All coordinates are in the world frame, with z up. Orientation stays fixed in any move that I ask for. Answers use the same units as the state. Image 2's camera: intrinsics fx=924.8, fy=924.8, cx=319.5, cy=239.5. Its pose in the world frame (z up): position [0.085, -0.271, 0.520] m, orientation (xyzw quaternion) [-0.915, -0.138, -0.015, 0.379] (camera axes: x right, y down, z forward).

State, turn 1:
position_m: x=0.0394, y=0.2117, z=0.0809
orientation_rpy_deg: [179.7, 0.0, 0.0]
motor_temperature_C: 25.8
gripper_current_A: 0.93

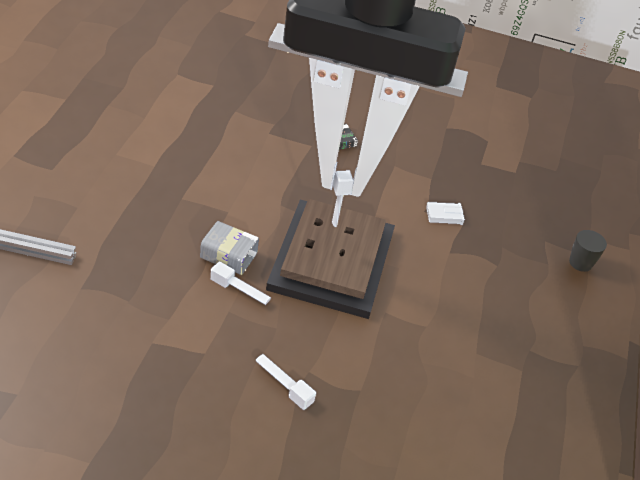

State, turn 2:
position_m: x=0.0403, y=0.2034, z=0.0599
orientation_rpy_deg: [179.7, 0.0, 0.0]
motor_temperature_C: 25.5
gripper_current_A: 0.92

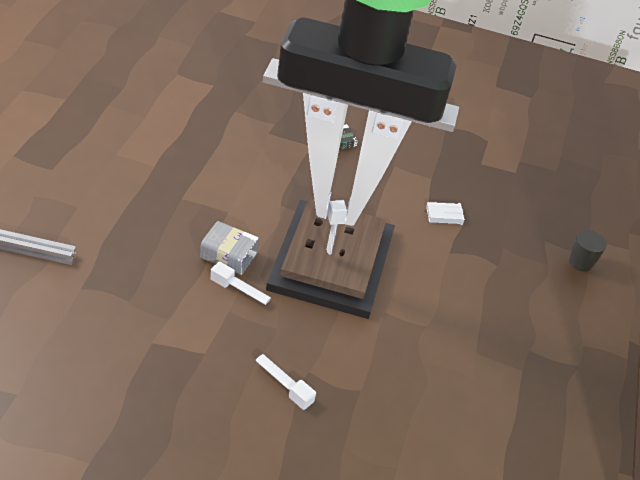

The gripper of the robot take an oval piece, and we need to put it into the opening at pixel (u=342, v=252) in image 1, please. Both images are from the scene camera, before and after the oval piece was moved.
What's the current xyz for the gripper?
x=0.0403, y=0.2034, z=0.0599

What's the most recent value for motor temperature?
25.5 C
